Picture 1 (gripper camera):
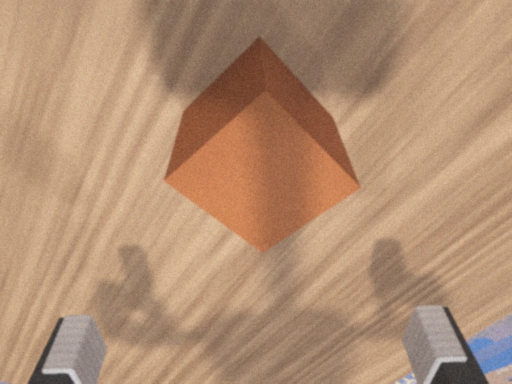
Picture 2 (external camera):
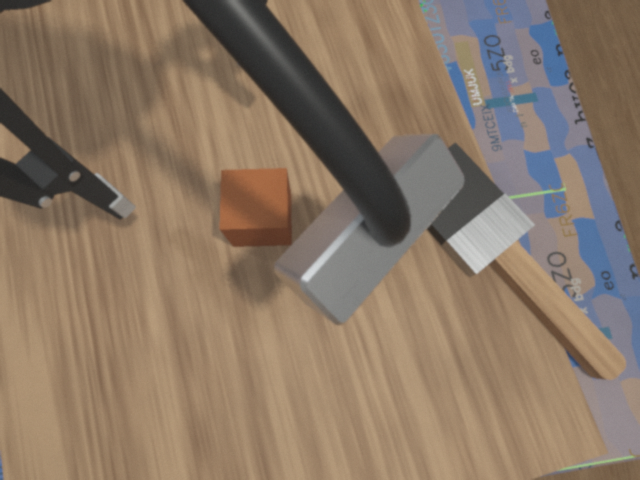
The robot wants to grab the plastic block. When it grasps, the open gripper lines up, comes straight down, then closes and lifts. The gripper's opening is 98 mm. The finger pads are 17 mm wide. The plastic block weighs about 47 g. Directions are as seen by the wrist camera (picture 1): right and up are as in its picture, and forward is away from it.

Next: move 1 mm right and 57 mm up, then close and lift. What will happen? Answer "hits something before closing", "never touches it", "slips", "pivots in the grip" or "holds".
holds

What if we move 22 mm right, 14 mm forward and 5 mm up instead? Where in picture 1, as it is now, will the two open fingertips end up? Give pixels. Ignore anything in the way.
(179, 303) and (453, 296)

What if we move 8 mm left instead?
(75, 332) and (382, 323)

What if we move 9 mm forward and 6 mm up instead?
(111, 304) and (396, 296)

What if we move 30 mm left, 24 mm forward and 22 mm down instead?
(47, 368) and (305, 360)

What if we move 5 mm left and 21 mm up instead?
(85, 265) and (391, 257)
